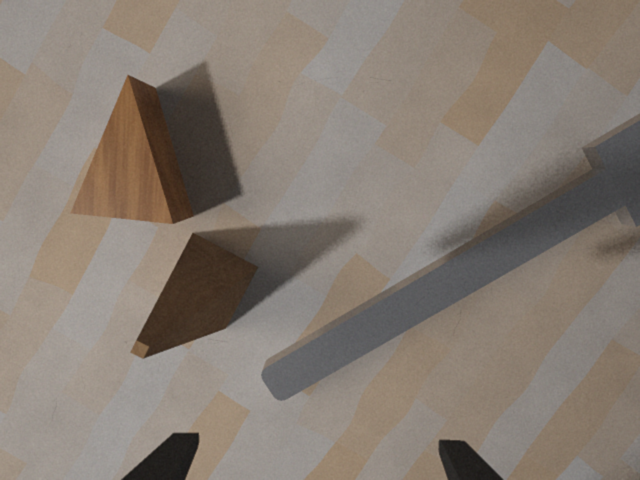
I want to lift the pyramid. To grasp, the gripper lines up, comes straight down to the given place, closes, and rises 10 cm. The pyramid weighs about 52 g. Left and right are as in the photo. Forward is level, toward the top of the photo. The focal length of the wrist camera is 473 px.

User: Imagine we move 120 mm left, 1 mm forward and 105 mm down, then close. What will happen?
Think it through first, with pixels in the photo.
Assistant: Open fingertips: [36, 330] and [181, 333]
Their height above the table: 30 mm
Way in: clear.
Between the pads: nothing. They close 6 mm to the side of it.
Answer: The fingers miss it, and close on air.
